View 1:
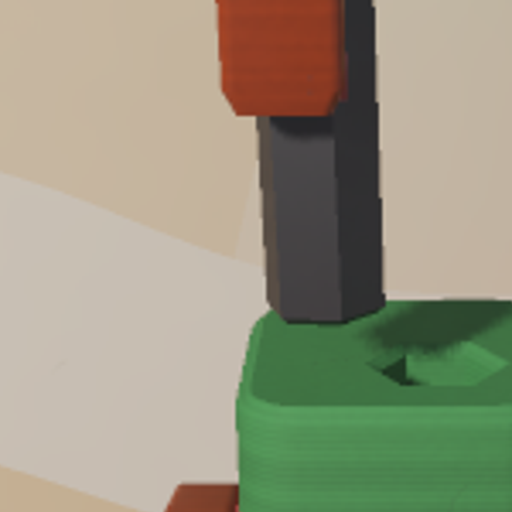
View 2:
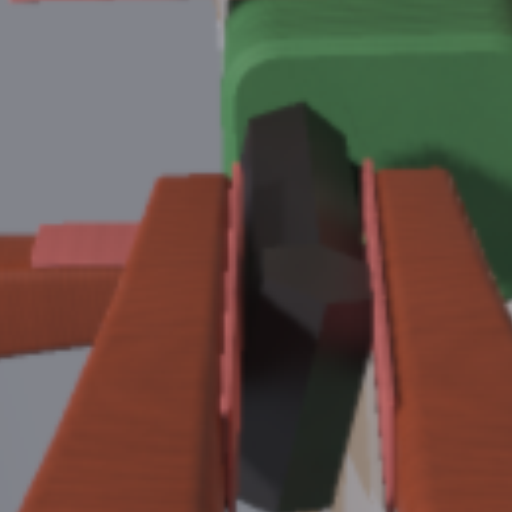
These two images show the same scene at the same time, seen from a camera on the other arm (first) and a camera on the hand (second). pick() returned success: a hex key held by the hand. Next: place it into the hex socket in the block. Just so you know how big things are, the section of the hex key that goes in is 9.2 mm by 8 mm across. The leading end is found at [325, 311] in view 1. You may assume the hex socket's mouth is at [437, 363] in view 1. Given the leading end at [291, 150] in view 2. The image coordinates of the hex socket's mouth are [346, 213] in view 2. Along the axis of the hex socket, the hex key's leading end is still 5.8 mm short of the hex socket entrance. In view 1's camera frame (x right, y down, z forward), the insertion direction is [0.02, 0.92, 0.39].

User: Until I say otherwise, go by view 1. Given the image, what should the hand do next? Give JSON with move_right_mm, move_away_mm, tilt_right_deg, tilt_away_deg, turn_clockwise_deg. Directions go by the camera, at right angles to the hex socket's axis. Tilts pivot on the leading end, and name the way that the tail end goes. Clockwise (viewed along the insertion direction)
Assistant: {"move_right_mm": 8.5, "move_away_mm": 4.4, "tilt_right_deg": 1, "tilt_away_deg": -2, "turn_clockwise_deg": -13}
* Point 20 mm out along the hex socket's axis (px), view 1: [437, 109]
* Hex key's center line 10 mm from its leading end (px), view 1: [319, 180]
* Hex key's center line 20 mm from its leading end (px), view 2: [300, 252]
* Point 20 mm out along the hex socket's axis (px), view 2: [354, 323]
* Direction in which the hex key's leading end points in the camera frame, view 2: [0.00, -0.37, 0.93]
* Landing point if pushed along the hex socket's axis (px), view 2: [291, 122]
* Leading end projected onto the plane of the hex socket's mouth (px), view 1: [327, 384]
